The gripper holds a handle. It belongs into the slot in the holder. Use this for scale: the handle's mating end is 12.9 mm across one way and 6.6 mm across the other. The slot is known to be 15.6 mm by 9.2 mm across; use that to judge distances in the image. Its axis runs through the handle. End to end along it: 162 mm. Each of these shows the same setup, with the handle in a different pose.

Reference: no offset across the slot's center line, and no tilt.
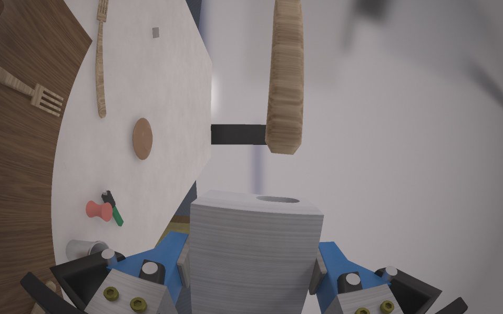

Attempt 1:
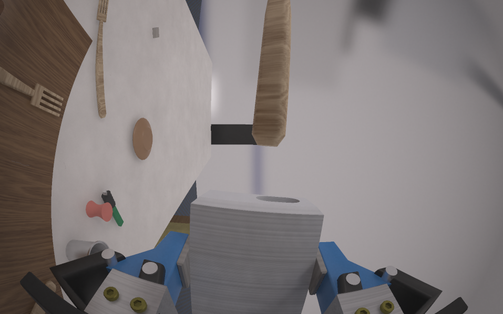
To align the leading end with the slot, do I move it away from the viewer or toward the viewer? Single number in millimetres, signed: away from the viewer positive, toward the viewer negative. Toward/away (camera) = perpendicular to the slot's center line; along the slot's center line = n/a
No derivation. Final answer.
-3.4

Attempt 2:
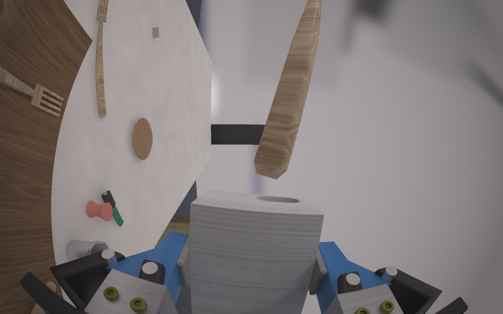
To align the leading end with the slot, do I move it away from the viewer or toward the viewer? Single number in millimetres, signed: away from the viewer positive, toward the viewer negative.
-1.1

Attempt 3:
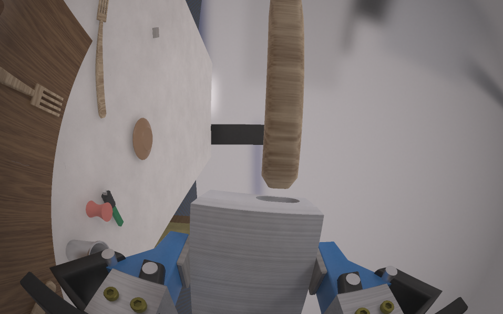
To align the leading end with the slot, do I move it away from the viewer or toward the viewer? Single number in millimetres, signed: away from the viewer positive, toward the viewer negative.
-1.7

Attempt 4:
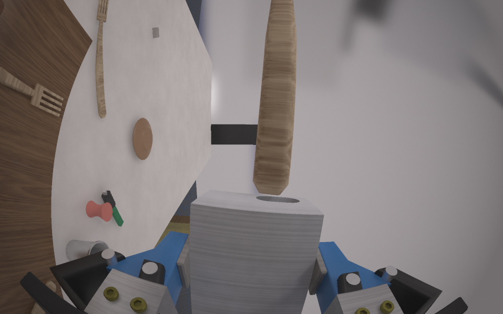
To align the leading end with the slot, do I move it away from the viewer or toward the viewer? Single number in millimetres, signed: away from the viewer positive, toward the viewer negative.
-1.2

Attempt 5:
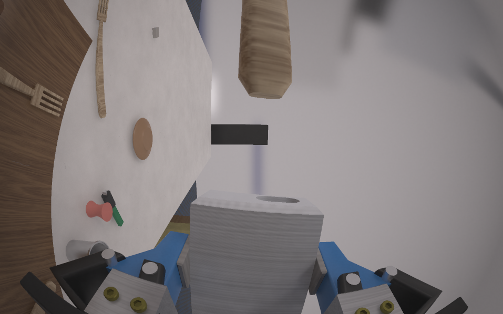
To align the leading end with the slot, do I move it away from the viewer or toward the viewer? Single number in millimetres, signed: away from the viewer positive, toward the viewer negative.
25.6

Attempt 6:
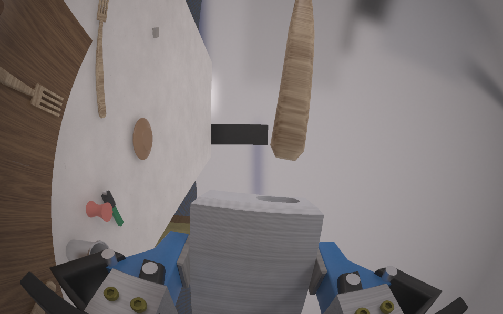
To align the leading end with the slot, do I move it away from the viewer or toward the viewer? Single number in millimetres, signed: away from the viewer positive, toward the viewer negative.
-3.9

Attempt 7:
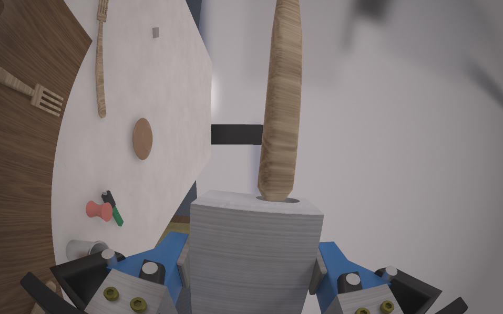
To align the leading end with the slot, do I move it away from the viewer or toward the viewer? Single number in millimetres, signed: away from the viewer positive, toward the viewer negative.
2.0
